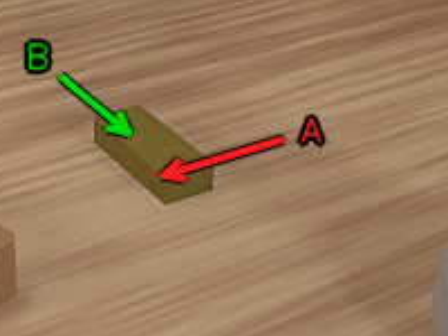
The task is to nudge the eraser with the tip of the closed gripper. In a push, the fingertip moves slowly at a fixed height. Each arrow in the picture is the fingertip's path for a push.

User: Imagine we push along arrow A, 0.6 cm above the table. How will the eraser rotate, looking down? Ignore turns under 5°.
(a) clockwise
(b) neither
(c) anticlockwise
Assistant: a
